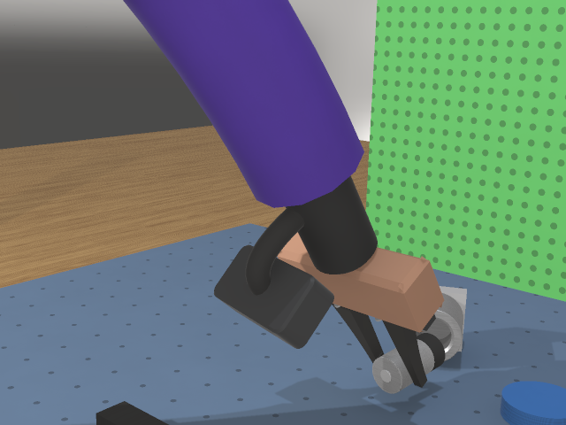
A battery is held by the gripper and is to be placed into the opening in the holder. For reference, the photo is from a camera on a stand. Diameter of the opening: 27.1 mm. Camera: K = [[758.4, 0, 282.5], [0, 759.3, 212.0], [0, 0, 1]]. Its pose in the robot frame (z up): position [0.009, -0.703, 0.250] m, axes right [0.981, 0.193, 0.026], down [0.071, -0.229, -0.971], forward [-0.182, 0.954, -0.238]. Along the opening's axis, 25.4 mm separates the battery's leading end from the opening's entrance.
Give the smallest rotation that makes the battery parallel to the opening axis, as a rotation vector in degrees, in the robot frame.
[-5, 0, 31]

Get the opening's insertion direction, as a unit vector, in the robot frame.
[0.06, 1.00, 0.00]

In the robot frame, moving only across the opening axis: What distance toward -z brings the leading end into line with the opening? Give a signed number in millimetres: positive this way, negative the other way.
0.0

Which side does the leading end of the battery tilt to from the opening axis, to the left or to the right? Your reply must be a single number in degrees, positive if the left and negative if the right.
-31

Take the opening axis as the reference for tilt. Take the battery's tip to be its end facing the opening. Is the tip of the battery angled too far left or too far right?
Too far right

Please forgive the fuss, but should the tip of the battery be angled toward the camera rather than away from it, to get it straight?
No

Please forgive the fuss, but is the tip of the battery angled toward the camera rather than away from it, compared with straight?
Yes

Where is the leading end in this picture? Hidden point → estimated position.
(430, 349)

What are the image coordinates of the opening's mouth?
(432, 336)

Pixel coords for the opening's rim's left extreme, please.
(415, 332)

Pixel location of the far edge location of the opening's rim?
(430, 352)

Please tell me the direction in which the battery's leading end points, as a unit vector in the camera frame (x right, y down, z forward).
[0.72, -0.23, 0.66]

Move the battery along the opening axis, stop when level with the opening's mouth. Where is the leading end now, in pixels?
(432, 336)
